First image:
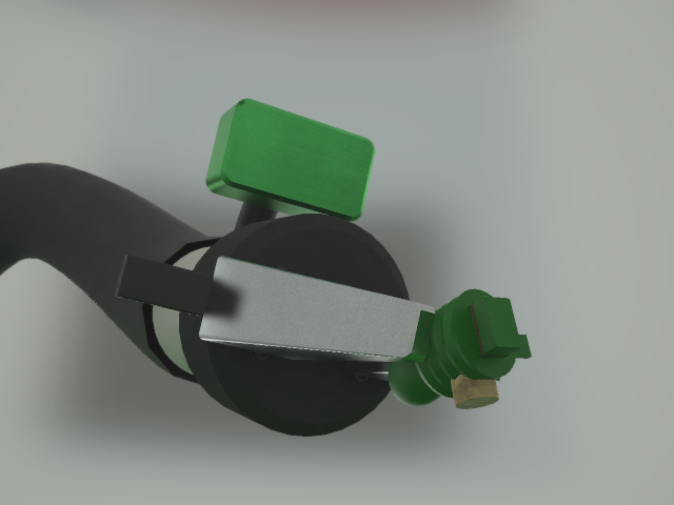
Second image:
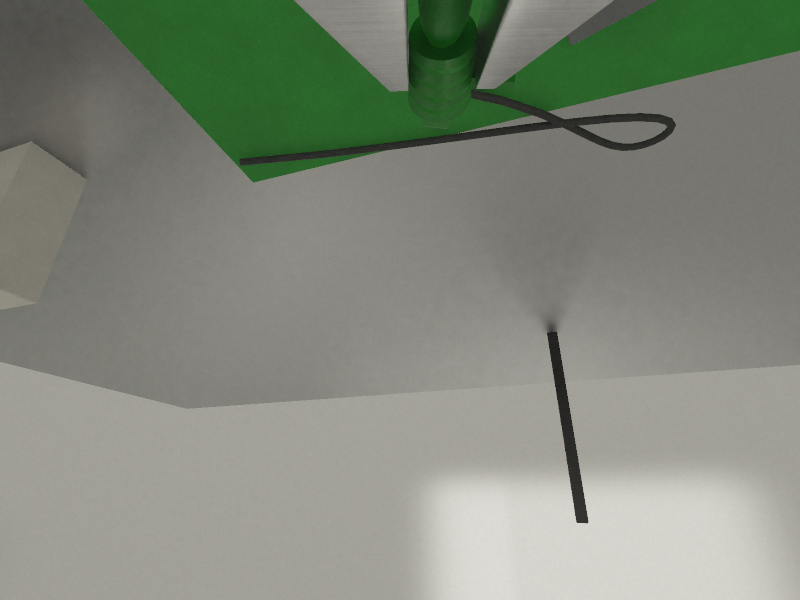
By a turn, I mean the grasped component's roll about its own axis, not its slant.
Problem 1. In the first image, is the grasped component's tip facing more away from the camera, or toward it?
toward
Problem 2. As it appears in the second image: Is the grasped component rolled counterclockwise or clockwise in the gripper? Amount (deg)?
11° clockwise
